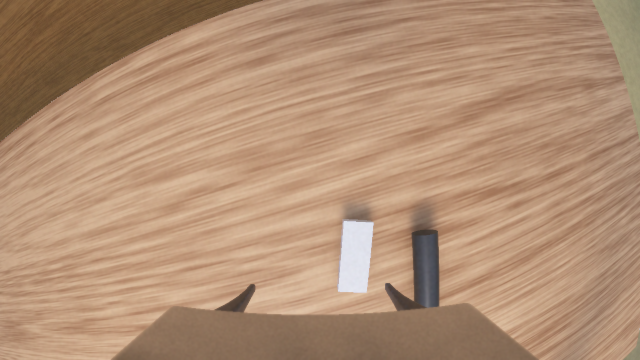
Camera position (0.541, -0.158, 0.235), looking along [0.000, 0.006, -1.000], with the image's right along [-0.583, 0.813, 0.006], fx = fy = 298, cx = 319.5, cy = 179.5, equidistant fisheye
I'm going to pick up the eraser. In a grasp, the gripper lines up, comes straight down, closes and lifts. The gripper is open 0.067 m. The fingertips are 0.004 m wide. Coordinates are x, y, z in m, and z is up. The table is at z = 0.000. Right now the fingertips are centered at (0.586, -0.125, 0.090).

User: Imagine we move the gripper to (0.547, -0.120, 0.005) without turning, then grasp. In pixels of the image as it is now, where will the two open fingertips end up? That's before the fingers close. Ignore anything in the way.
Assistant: (310, 214) and (395, 212)

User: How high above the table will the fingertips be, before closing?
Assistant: 0.005 m

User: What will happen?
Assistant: The fingers miss it, and close on air.

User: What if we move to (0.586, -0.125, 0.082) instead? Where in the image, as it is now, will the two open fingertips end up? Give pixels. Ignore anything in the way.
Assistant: (258, 282) and (381, 281)

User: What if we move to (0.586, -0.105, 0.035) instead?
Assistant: (294, 275) and (389, 273)

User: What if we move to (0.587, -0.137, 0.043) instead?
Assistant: (253, 253) and (354, 253)

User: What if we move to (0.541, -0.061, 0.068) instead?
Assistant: (395, 275) and (491, 266)
